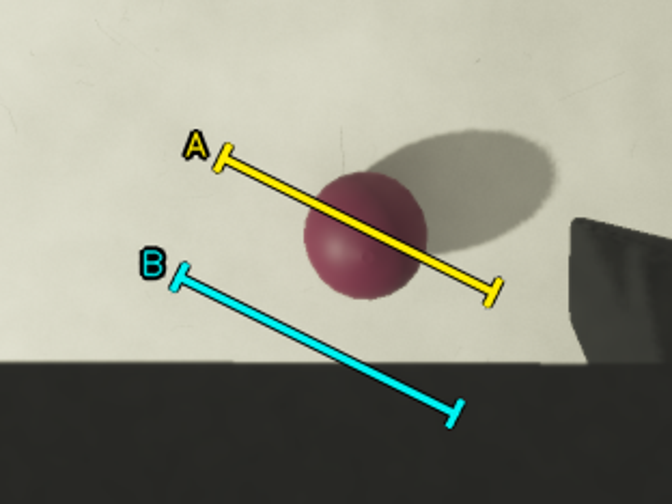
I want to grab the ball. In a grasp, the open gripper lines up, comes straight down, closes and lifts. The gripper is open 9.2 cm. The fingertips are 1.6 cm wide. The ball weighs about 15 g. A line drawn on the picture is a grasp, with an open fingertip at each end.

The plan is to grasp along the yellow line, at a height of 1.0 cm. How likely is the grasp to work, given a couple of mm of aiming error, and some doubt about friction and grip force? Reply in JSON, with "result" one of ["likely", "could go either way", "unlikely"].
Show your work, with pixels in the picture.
Open fingertips: (223, 157) and (493, 292)
Way in: clear.
The fingers overlap it by 2.7 cm from their tips.
Width at the pads: 3.6 cm
Once gripped, the pads press on it head-on.
Weight: about 15 g
Center of mass: (365, 234), 0.1 cm horizontally from the middle of where it's gripped
The pads can hold that.
Answer: {"result": "likely"}
